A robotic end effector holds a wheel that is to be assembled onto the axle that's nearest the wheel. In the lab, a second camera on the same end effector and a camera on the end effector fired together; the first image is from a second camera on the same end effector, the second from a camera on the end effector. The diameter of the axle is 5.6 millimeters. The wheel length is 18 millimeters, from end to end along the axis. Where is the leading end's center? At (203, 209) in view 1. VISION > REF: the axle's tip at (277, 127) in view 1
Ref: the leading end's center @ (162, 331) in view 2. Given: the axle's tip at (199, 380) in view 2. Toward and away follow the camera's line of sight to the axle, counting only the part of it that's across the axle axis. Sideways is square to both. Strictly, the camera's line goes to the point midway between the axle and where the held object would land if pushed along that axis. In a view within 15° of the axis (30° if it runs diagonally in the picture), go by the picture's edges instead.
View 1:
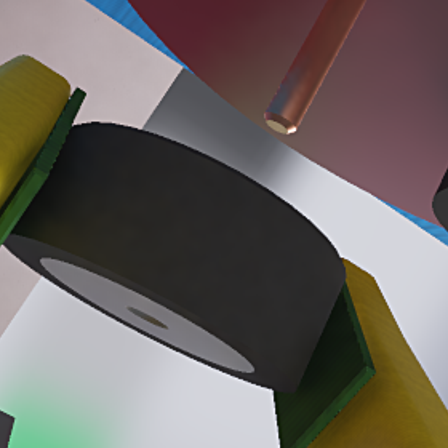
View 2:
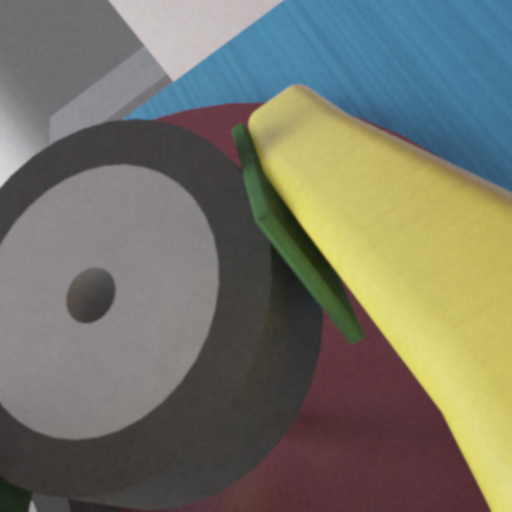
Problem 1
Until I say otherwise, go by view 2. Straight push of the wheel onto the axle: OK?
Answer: Not yet. Swing the wheel's back end 3° up in the image and 4° away from the camera, pivoting on its leading end. Move the wheel 3.2 mm down in the image and 2.2 mm away from the camera. Then guide it straight on.
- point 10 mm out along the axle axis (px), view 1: (247, 181)
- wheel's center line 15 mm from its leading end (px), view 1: (156, 299)
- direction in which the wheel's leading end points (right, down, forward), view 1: [0.43, -0.84, 0.33]
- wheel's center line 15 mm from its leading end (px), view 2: (103, 301)
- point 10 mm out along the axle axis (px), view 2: (166, 361)
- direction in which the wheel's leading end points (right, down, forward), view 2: [0.44, 0.34, 0.83]
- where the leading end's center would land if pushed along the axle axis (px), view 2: (221, 368)
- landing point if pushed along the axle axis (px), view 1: (257, 113)

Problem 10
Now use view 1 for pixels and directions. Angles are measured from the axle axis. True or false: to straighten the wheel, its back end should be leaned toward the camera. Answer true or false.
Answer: false
